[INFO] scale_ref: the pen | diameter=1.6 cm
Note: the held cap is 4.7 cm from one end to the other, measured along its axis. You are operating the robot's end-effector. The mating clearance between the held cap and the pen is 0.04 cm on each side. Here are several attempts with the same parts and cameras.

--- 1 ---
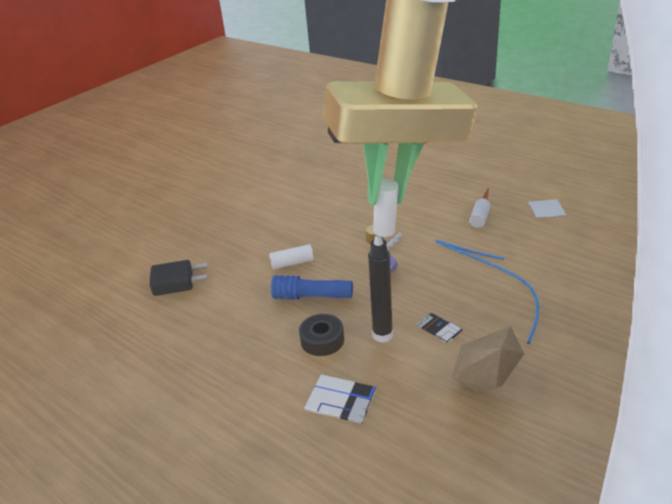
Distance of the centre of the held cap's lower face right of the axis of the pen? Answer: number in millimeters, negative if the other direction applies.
5.5
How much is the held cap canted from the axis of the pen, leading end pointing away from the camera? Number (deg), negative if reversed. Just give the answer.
4
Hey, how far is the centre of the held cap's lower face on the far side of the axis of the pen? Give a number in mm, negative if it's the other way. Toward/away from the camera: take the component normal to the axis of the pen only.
1.3
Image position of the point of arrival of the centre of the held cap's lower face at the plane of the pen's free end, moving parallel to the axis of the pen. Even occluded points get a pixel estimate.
(384, 234)
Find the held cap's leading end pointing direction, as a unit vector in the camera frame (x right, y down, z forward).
[0.01, 0.77, 0.64]

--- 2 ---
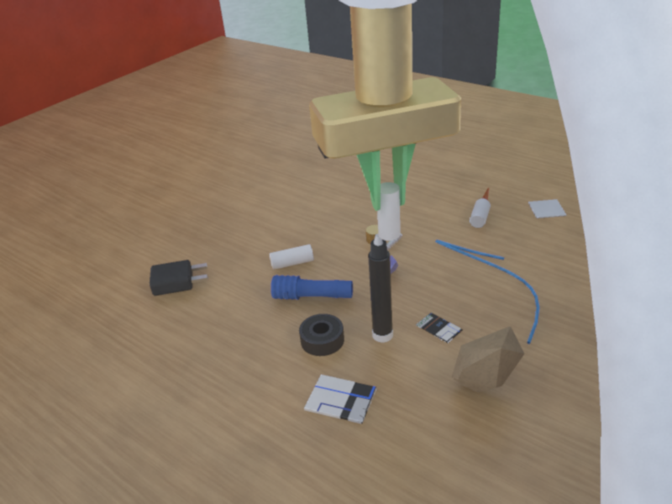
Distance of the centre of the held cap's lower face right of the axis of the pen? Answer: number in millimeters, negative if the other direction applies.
9.9
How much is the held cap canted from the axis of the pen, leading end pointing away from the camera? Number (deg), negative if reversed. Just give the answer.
1
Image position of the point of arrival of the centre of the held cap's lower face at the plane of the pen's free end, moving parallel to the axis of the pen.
(389, 234)
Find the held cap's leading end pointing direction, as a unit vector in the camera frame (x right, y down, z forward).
[0.08, 0.80, 0.60]

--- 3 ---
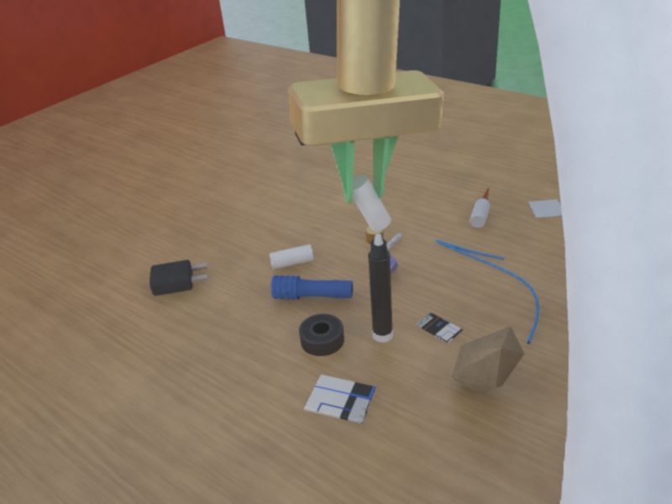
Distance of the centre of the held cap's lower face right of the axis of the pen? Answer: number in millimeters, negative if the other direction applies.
2.9
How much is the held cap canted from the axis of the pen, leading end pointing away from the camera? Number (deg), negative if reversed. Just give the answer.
4
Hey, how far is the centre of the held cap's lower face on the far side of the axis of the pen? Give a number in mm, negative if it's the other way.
-3.4
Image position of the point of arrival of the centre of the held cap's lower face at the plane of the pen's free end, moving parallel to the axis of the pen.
(381, 237)
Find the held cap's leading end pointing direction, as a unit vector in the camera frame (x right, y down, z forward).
[0.46, 0.68, 0.57]

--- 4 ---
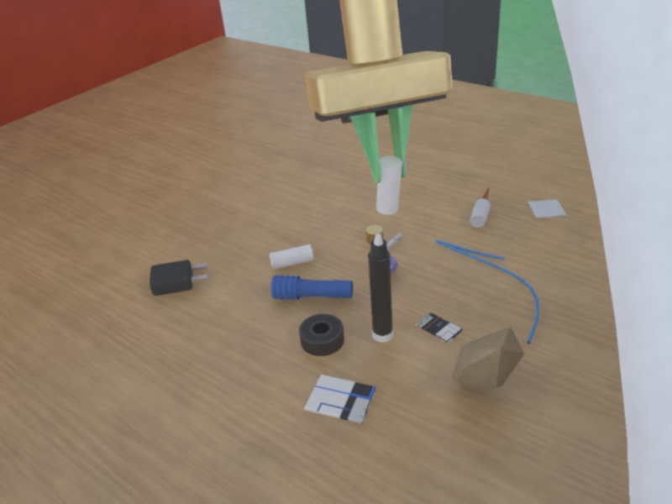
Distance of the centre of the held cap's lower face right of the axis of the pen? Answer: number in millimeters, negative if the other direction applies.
8.7
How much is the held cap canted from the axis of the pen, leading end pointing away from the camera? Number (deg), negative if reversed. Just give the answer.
3
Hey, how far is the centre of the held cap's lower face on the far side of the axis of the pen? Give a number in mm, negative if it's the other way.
12.4
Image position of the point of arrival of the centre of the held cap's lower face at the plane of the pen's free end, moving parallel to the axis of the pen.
(387, 227)
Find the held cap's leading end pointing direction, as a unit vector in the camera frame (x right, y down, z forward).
[-0.02, 0.78, 0.63]

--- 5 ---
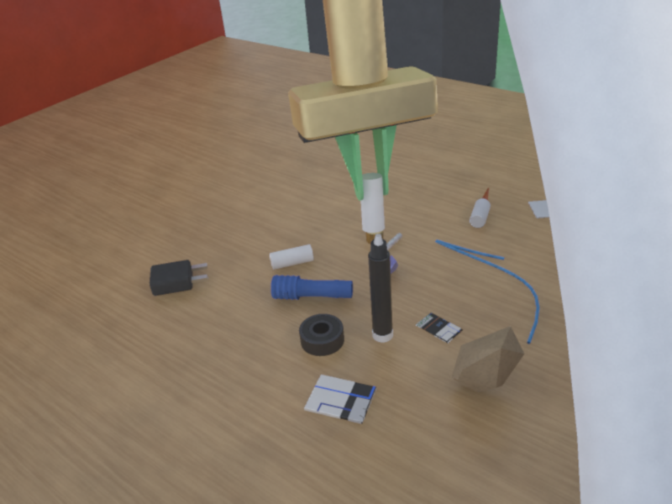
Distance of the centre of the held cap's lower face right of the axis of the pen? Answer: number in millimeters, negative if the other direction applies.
-3.7
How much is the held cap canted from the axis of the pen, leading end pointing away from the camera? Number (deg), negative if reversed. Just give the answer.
-12
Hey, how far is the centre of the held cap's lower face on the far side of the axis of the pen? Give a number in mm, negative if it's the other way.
-3.5
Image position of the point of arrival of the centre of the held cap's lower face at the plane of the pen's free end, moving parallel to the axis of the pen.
(374, 237)
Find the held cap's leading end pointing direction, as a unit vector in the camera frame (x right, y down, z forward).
[0.07, 0.91, 0.40]

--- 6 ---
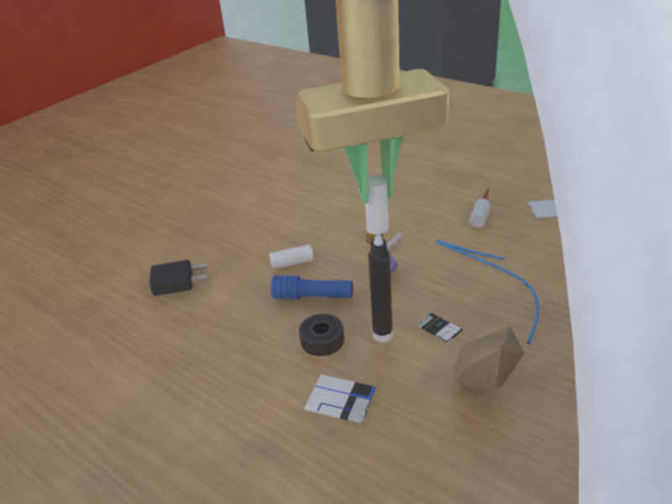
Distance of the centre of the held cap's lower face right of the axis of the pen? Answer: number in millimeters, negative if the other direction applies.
0.0
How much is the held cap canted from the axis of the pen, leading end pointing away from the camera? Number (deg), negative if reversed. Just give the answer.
0
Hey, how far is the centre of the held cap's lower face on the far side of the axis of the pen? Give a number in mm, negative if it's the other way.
0.0
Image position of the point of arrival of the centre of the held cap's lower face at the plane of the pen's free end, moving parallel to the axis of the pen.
(378, 235)
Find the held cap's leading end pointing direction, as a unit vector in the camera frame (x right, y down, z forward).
[0.08, 0.81, 0.58]

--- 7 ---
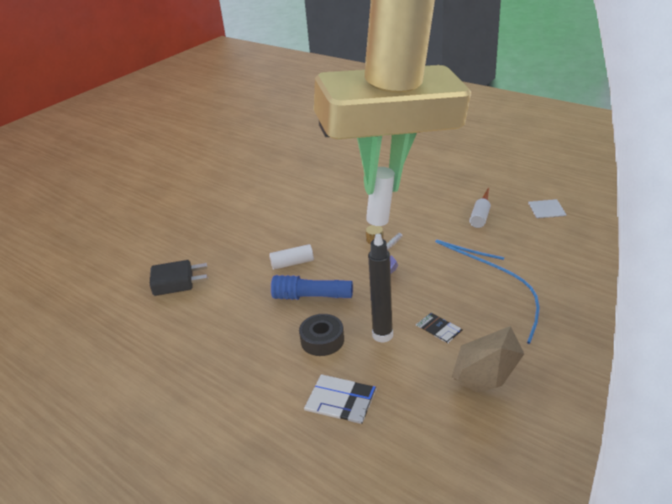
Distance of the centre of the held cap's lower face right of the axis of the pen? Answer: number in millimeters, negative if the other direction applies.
0.0
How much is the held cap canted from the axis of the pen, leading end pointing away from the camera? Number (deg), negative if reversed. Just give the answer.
3
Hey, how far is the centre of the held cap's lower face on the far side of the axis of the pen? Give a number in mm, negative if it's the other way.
0.0
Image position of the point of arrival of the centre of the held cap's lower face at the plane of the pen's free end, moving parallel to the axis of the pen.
(378, 235)
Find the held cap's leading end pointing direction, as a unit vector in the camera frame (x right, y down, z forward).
[-0.06, 0.78, 0.62]

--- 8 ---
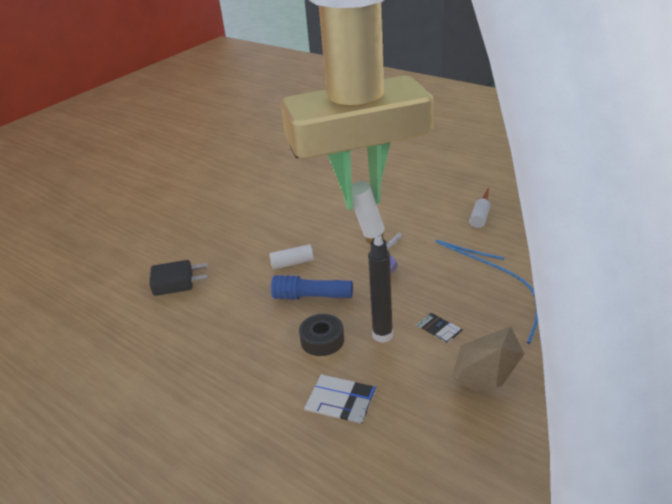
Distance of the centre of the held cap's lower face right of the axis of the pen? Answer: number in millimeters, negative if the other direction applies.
-3.5
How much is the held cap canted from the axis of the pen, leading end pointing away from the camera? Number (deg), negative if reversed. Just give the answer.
4
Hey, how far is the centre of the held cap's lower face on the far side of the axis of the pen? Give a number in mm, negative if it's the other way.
-0.7
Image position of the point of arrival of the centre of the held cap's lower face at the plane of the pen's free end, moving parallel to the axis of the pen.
(374, 235)
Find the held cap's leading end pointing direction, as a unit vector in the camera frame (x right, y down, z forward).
[0.31, 0.73, 0.61]
